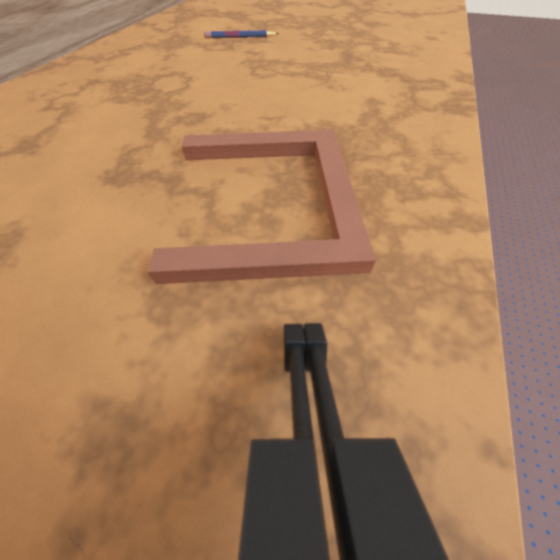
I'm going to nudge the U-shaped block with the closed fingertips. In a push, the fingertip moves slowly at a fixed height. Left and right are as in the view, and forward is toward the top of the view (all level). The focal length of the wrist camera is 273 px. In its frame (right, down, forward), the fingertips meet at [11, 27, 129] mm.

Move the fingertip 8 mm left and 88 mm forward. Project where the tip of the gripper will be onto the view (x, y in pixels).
[284, 210]

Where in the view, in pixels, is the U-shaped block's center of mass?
[284, 191]

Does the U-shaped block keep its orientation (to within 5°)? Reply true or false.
true
